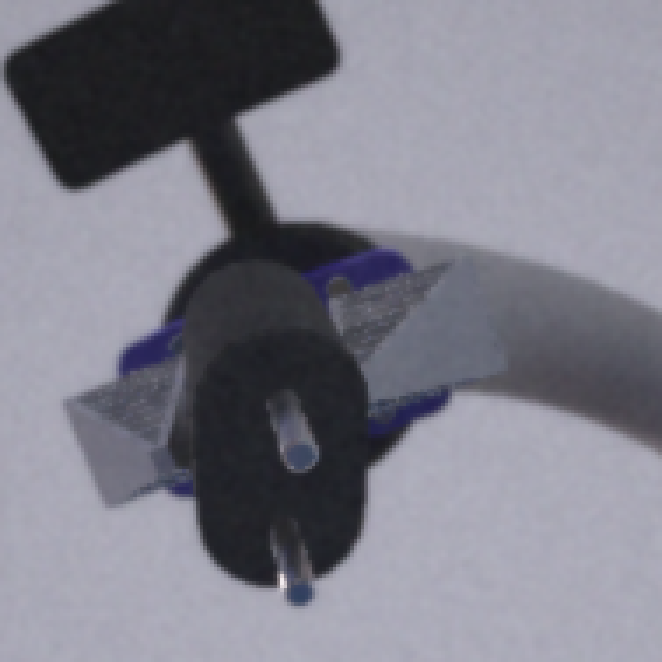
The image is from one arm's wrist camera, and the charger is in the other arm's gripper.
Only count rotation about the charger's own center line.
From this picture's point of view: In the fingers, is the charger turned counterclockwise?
no
